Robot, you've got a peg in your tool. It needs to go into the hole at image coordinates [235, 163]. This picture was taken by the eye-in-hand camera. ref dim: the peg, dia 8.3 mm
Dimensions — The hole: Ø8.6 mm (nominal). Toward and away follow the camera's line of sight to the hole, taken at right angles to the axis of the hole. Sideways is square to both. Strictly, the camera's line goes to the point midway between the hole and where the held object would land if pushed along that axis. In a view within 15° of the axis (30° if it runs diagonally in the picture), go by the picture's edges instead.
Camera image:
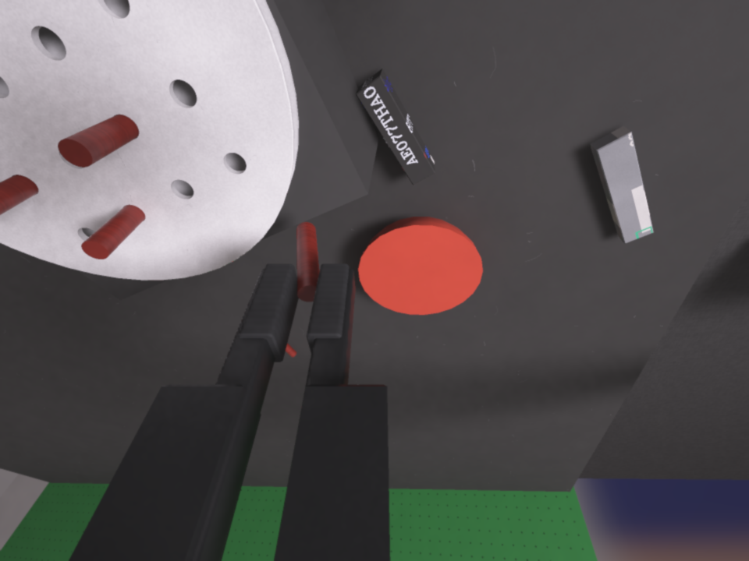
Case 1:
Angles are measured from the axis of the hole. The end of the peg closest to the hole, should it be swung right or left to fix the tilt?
It should be swung right.
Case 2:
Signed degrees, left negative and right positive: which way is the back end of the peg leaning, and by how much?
+7.5°
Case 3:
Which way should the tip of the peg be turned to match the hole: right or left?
Right
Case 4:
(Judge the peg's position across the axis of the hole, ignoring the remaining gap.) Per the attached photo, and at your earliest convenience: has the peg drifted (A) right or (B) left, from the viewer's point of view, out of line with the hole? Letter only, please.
A
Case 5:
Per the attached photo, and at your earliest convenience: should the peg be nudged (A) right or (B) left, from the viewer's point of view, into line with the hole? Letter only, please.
B
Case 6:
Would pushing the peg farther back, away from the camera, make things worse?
Yes
